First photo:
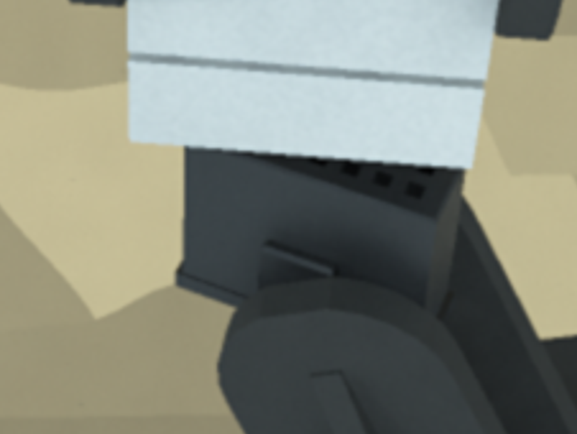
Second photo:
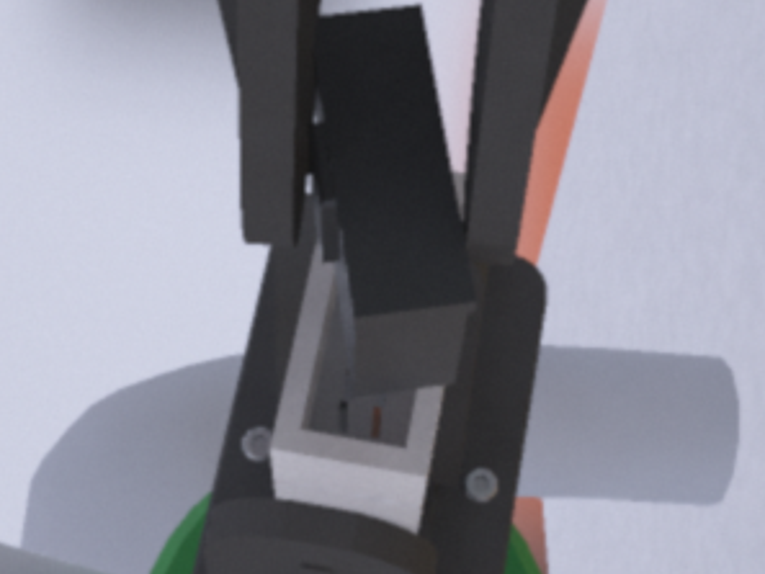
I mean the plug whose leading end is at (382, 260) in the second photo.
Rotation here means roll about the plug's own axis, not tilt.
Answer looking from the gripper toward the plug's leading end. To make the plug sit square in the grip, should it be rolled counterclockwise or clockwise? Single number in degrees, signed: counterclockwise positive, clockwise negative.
-13
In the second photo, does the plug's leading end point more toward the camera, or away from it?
Away
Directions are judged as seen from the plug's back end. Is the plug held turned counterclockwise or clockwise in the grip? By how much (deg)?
Counterclockwise, 13°
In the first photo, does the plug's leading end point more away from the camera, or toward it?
Toward
